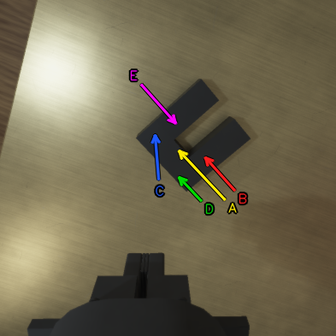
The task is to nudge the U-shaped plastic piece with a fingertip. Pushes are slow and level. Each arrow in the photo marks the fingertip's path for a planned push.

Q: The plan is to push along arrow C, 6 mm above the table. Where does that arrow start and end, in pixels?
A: From [158, 179] to [155, 135]

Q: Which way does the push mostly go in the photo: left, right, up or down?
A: up

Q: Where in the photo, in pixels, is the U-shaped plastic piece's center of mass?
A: [189, 138]

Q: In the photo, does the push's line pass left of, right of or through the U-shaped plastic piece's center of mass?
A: Left of it

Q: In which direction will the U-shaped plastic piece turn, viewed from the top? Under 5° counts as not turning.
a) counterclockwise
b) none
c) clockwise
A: c
